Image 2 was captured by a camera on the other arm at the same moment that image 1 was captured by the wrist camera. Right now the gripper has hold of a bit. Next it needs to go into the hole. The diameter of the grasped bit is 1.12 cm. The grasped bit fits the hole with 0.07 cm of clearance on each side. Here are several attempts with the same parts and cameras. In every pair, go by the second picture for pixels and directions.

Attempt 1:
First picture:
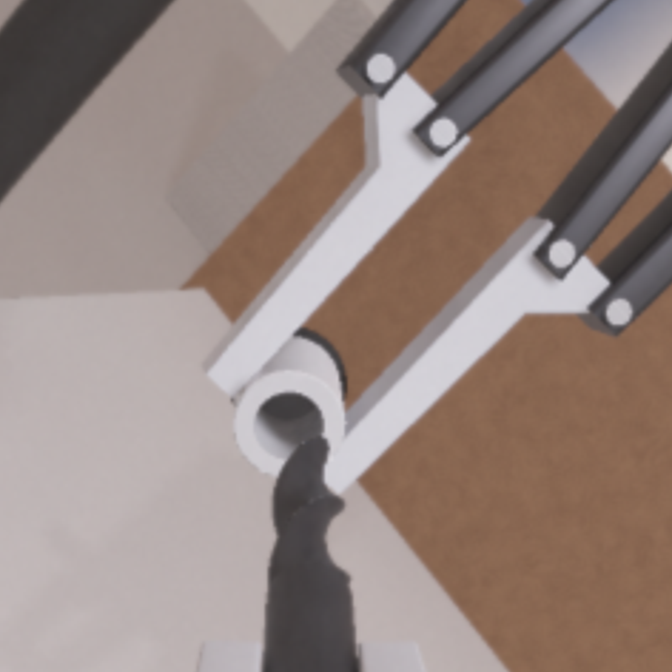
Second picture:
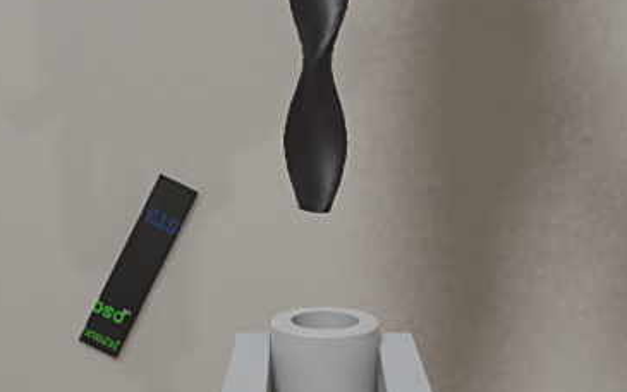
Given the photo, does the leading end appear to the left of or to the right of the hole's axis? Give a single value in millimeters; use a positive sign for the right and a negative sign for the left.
-2
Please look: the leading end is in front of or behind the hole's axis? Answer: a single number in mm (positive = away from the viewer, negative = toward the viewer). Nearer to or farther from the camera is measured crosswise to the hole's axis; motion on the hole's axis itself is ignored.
-2
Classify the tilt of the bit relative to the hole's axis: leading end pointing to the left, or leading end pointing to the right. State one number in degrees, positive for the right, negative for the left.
-1
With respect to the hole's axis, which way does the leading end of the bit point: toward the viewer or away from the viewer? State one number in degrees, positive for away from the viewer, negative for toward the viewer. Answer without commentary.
-1
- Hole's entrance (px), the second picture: (325, 320)
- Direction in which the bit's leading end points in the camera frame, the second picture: [-0.02, 0.99, 0.17]
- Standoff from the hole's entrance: 21 mm

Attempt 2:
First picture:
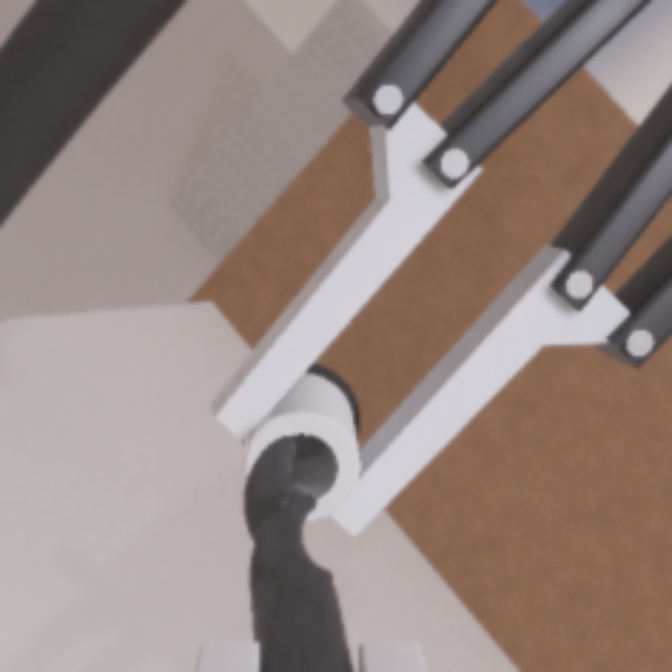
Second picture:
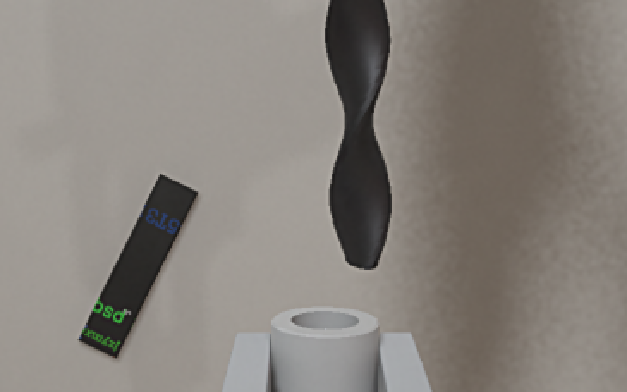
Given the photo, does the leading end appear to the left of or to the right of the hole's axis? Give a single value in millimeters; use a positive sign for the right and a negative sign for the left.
6
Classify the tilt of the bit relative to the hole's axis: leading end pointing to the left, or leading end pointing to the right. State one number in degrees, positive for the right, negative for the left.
2
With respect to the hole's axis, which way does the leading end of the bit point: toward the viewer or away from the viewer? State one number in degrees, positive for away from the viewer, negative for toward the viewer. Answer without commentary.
2
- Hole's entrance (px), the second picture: (325, 320)
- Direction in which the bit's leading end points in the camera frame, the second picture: [0.03, 0.98, 0.21]
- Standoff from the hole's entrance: 11 mm

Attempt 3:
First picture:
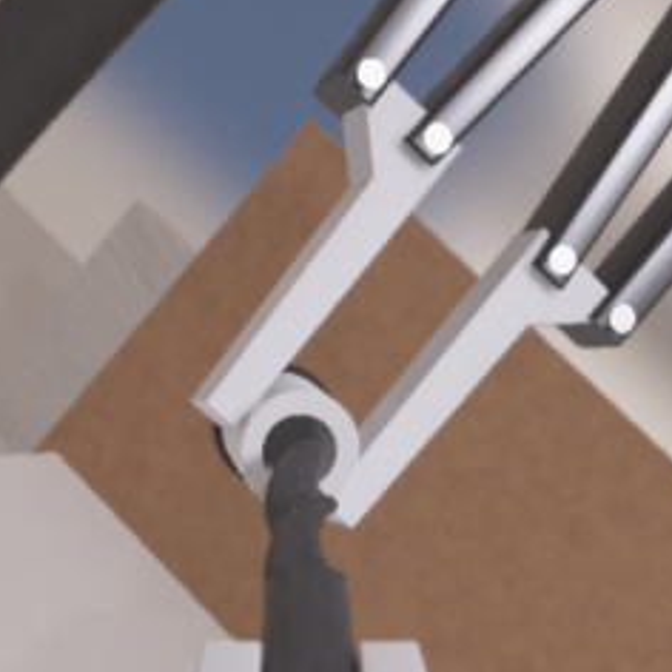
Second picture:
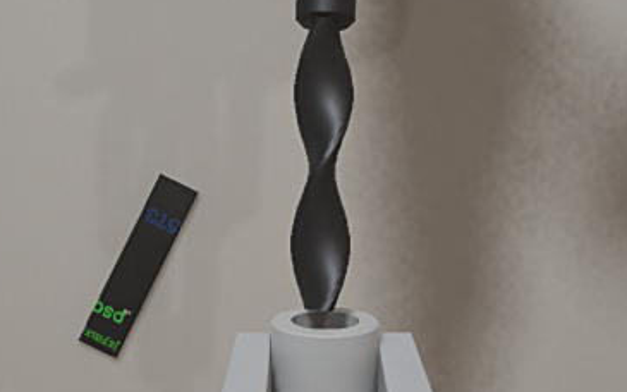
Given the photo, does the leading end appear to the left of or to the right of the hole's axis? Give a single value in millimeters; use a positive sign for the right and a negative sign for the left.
-1
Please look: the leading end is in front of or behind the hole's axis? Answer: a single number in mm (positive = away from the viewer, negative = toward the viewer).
2
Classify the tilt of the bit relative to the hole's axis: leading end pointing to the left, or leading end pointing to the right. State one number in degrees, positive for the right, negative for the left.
-1
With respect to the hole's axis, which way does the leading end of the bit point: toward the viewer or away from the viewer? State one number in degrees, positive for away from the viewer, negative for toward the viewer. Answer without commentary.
-12
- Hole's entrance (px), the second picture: (325, 320)
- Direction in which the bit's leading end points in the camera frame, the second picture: [-0.02, 1.00, -0.02]
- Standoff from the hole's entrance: 2 mm

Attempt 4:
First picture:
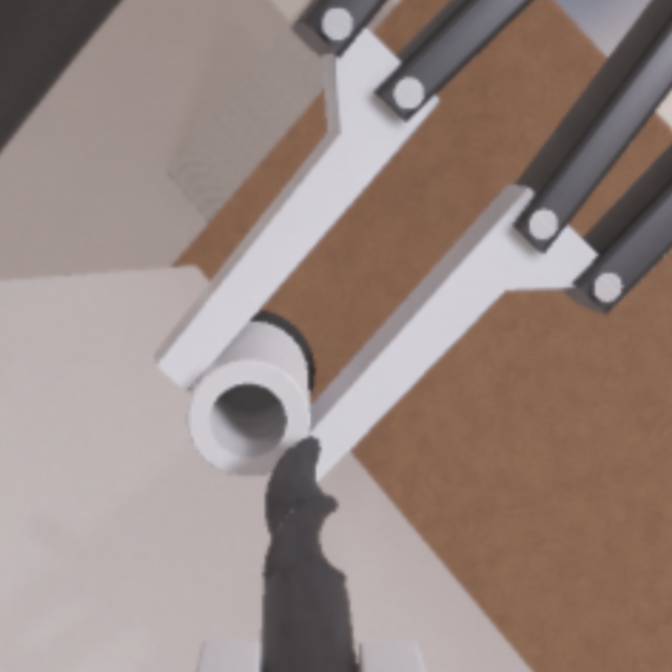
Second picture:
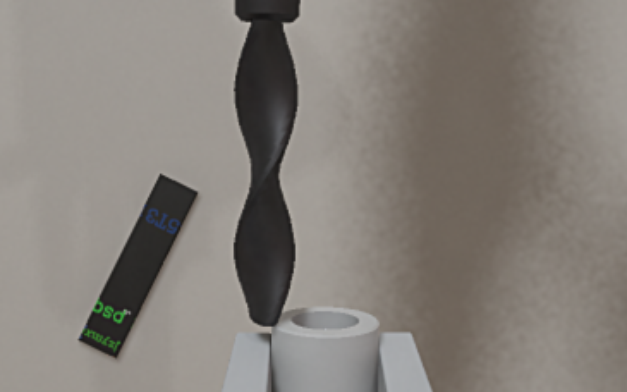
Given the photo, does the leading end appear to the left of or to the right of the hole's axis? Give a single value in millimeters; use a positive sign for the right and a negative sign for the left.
-11
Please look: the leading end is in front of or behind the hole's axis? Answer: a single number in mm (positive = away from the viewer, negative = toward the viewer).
0
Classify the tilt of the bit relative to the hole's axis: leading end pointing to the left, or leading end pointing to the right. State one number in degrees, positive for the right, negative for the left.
-1
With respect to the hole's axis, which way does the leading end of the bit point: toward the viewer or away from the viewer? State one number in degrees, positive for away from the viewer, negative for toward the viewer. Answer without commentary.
1
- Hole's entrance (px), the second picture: (325, 320)
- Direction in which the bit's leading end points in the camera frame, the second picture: [-0.02, 0.98, 0.20]
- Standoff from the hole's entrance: 0 mm

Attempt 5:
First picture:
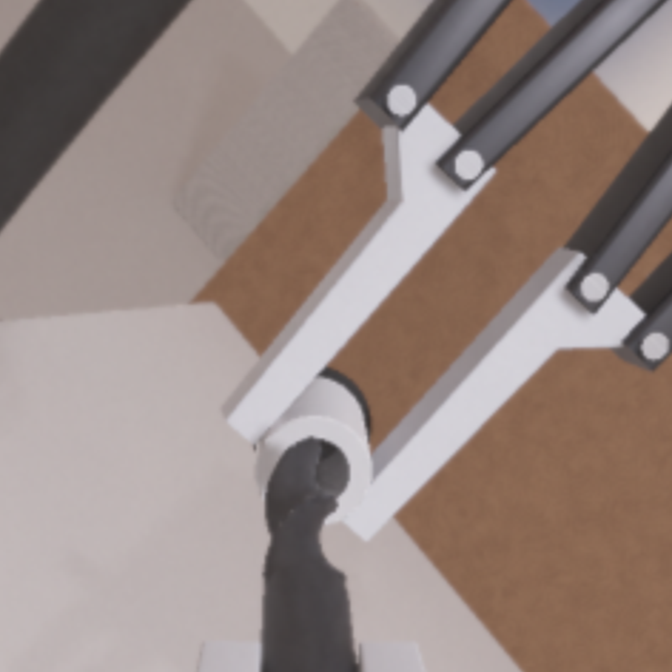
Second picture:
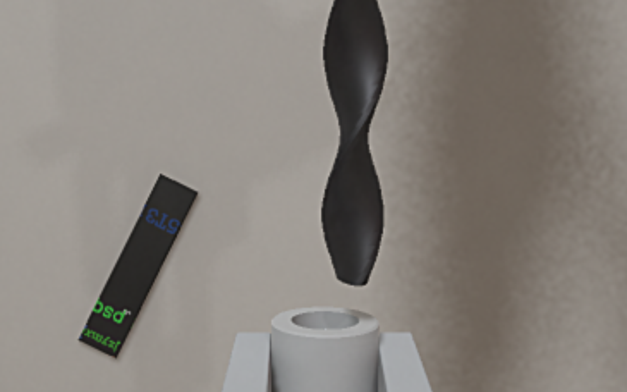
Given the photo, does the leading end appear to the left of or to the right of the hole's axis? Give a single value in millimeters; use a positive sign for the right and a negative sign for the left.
5
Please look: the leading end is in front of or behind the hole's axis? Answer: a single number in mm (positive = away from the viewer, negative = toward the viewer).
-1
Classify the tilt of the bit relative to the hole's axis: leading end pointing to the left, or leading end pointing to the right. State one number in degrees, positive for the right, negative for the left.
0
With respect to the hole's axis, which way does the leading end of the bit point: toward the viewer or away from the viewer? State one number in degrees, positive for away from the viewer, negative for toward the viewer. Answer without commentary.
0
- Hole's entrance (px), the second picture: (325, 320)
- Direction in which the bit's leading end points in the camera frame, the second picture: [-0.01, 0.98, 0.18]
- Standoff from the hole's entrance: 8 mm
